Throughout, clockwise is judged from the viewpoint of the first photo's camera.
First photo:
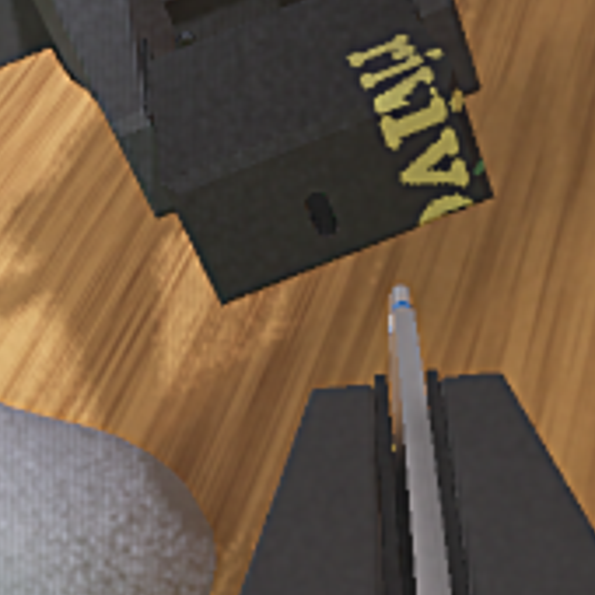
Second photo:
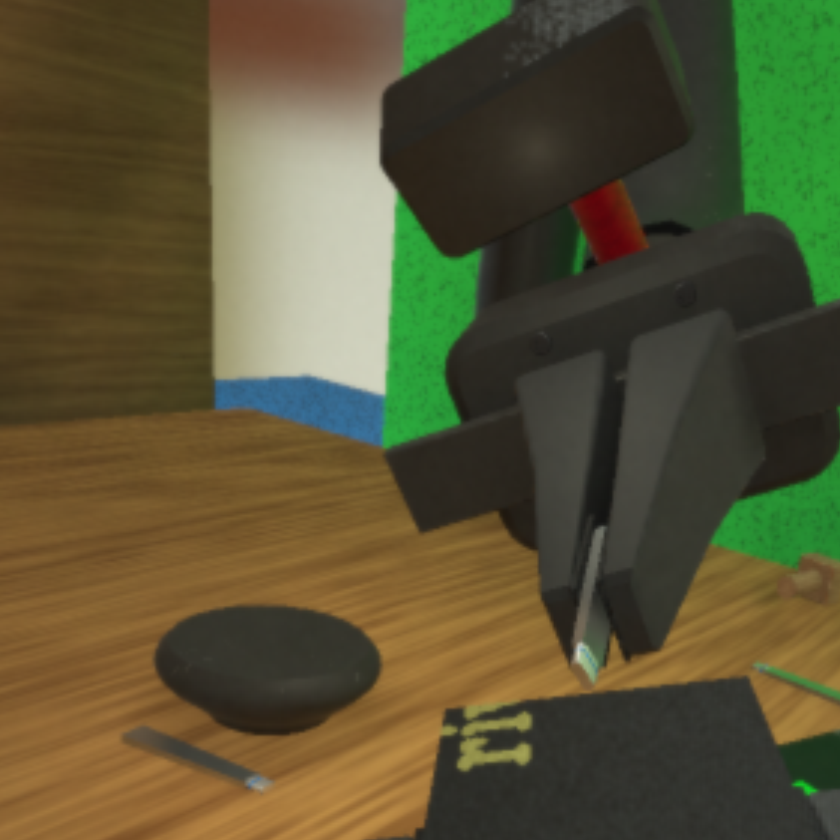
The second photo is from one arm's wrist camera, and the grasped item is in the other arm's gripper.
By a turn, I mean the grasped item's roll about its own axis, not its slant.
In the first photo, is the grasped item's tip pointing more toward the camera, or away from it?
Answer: away

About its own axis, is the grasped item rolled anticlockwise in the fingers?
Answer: no
